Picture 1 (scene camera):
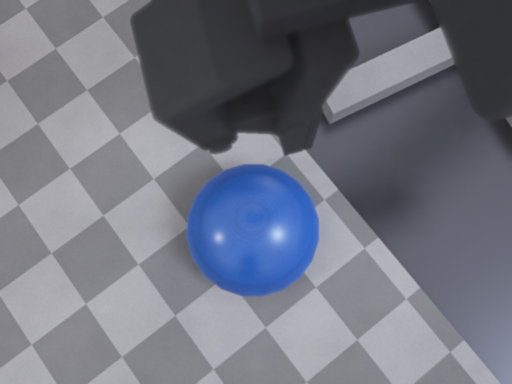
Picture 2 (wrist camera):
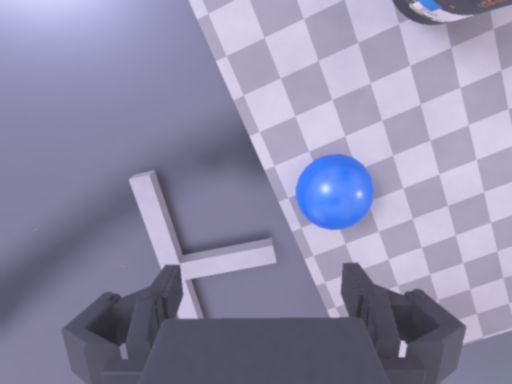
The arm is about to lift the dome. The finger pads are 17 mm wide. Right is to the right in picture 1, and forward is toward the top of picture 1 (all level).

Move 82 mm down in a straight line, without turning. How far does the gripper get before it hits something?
About 72 mm
